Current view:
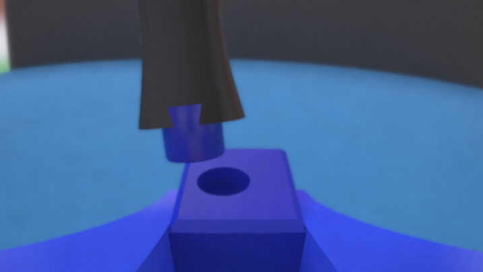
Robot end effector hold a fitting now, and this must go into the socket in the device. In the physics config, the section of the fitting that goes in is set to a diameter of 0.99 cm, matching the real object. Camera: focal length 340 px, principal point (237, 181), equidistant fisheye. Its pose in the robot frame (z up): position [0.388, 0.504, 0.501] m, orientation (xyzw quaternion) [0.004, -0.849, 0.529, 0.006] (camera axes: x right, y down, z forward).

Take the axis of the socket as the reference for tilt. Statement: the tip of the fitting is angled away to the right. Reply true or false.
true
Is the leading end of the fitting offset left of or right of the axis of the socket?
Left
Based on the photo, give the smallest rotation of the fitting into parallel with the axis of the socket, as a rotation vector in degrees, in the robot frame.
[-14, -5, 1]
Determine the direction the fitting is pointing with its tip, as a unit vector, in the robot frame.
[-0.10, 0.14, -0.98]
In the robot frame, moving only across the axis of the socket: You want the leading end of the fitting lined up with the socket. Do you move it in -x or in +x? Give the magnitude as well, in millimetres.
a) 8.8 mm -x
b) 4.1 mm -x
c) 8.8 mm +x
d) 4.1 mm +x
b
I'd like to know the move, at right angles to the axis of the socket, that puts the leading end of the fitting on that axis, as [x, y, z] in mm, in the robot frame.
[-4.1, -8.2, 1.0]
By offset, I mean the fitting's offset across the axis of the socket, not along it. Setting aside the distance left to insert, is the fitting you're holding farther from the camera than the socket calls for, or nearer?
Nearer
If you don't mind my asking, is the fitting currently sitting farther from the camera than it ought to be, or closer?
closer
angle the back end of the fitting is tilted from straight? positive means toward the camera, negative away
-15°
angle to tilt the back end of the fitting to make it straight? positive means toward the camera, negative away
+15°
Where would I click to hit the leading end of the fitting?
(195, 155)
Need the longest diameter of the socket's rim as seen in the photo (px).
53 px
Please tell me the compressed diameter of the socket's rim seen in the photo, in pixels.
29 px
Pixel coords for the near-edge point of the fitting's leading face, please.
(194, 162)
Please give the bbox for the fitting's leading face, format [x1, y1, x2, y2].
[167, 148, 223, 163]
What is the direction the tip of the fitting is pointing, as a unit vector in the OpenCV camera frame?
[0.09, 0.95, 0.31]
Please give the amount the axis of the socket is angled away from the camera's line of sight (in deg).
57°
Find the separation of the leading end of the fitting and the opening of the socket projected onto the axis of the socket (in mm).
10.1 mm
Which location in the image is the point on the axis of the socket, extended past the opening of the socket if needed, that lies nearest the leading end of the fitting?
(222, 134)
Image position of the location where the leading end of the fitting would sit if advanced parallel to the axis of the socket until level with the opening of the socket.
(199, 205)
